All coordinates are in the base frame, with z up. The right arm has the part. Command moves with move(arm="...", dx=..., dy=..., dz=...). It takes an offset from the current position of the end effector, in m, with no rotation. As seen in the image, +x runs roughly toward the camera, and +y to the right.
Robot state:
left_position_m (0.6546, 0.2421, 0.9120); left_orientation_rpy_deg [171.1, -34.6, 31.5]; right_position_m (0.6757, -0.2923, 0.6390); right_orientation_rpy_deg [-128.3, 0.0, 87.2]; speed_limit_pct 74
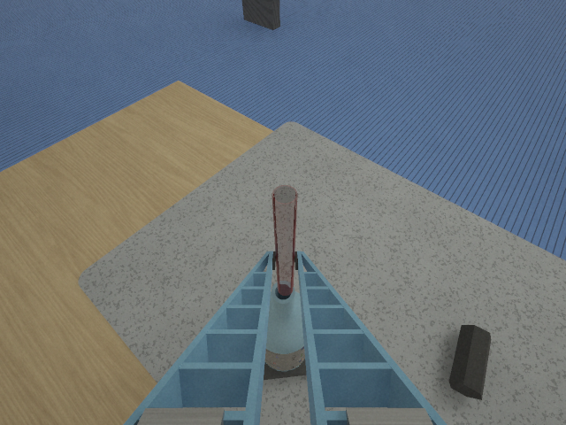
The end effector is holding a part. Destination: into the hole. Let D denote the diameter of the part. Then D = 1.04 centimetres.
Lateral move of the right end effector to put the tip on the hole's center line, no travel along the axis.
move(arm="right", dx=0.0000, dy=-0.0015, dz=0.0000)
